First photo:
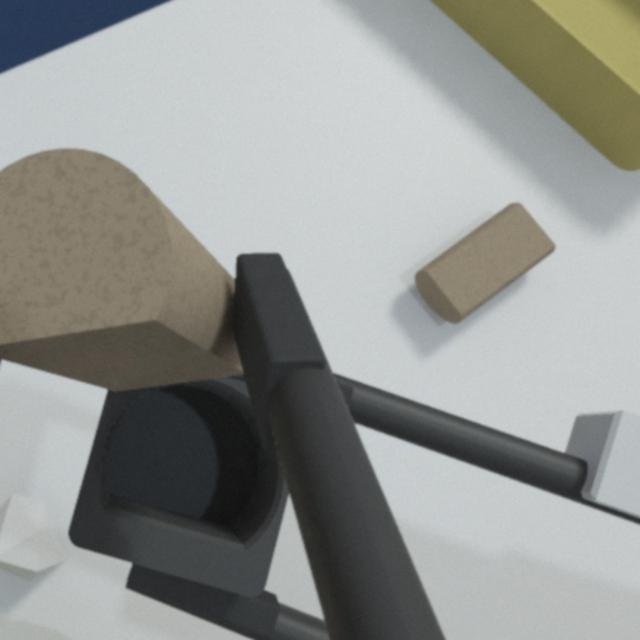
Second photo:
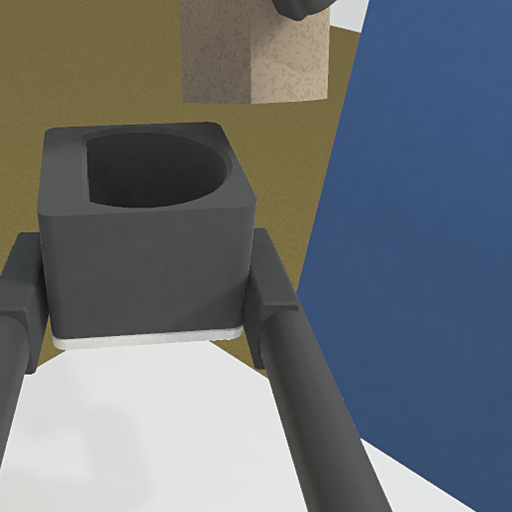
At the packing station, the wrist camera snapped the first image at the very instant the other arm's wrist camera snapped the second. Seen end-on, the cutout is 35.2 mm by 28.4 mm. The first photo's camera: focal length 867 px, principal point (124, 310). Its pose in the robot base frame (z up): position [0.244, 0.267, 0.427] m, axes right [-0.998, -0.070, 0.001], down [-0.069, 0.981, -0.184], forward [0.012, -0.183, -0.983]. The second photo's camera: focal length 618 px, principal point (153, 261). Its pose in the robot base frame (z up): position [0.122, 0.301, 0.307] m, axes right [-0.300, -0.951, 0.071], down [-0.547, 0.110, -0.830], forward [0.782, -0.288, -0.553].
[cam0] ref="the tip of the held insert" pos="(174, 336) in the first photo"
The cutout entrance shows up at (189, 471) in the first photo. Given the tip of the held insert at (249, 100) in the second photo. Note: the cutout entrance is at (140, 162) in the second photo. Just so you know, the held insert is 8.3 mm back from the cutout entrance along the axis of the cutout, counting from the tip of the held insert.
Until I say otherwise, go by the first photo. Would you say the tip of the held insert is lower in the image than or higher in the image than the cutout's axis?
higher

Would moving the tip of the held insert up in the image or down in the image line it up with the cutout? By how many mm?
down, 25.9 mm

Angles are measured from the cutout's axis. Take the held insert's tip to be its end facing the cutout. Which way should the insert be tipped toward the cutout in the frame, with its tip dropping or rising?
rising

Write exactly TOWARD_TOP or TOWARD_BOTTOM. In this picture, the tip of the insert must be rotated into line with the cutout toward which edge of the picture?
TOWARD_TOP

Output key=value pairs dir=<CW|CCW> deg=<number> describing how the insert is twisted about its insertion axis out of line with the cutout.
dir=CCW deg=22

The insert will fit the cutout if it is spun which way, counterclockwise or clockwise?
clockwise

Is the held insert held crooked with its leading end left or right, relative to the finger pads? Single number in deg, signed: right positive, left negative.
19

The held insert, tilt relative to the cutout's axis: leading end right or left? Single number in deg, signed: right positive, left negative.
18

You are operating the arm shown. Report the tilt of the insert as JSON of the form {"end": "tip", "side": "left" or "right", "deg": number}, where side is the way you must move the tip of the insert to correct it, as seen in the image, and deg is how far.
{"end": "tip", "side": "left", "deg": 18}
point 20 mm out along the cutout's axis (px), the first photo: (197, 479)
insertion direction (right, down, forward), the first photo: [0.01, 0.11, 0.99]
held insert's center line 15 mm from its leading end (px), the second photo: (249, 25)
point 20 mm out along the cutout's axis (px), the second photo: (139, 63)
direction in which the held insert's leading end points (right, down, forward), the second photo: [0.04, 0.96, 0.28]
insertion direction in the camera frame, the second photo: [0.00, 0.82, 0.57]
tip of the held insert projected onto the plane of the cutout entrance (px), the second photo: (246, 137)
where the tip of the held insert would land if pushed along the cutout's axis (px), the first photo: (172, 339)
